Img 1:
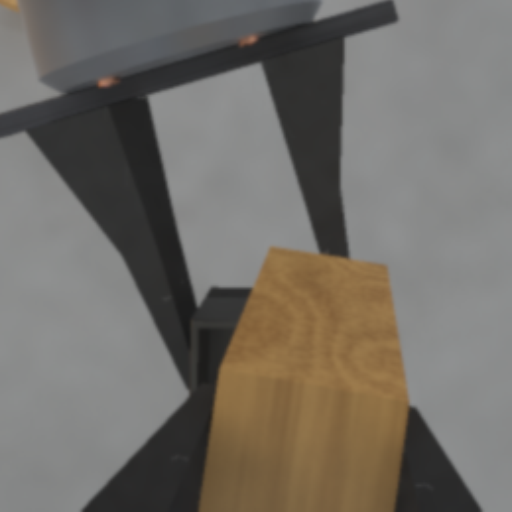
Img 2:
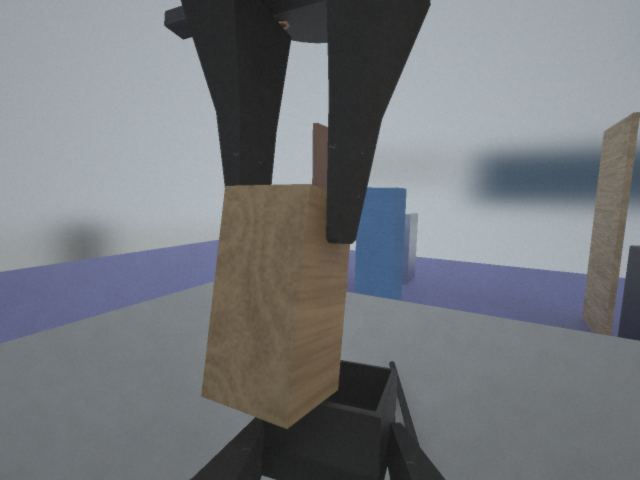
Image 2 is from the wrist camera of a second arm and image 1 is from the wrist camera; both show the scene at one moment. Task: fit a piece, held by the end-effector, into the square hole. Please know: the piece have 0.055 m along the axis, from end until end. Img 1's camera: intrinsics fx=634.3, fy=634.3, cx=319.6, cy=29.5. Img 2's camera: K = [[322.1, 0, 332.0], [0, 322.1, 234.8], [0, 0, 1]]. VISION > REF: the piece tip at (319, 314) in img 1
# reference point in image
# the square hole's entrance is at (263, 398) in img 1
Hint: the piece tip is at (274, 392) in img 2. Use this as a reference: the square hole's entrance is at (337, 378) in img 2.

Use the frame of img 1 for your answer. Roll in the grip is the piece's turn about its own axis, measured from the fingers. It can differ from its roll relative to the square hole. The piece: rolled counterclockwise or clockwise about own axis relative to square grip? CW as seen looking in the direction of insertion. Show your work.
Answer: Across its leading end, its midline runs from (261, 304) to (378, 324)
Square in the fingers, that would run from (261, 307) to (379, 321)
So it's rolled about 3° clockwise
Answer: Clockwise
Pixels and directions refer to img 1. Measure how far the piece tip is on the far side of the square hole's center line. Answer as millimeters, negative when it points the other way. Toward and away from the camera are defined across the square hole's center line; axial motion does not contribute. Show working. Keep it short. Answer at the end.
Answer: Img 1: leading end at (319, 314), square hole at (263, 398)
Img 2: leading end at (274, 392), square hole at (337, 378)
Let g be the gap along the axis, d the offset away from img 1's camera, and s the offset to the right in img 1
s ≈ 9.3 mm
In img 1 it looks -18.4 mm out along the axis: 0.44 g + 0.9 d - 0.06 s = -18.4
In img 2 it looks -4.5 mm out along the axis: 0.92 g + 0.35 d + 0.16 s = -4.5
Solving: g = 1.3 mm, d = -20.4 mm
Answer: -20.4
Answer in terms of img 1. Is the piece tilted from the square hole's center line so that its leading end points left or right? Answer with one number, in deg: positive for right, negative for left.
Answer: 1
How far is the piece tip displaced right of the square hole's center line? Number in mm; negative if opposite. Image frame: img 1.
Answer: 9.3
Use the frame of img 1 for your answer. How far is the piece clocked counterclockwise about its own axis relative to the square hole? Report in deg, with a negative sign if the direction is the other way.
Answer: -8
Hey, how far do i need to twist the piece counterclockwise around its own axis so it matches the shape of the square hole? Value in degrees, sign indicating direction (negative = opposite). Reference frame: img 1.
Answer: 8
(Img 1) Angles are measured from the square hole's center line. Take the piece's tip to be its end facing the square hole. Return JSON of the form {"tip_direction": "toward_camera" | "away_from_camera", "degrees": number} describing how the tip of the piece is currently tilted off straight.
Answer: {"tip_direction": "toward_camera", "degrees": 4}
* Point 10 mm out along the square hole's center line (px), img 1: (258, 422)
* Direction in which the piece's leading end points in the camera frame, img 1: [0.05, 0.03, 1.00]
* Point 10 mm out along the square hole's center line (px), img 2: (339, 346)
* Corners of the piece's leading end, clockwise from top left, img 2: (201, 396), (265, 368), (337, 389), (287, 428)
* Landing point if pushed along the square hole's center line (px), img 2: (273, 397)
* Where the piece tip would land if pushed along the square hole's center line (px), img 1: (320, 312)
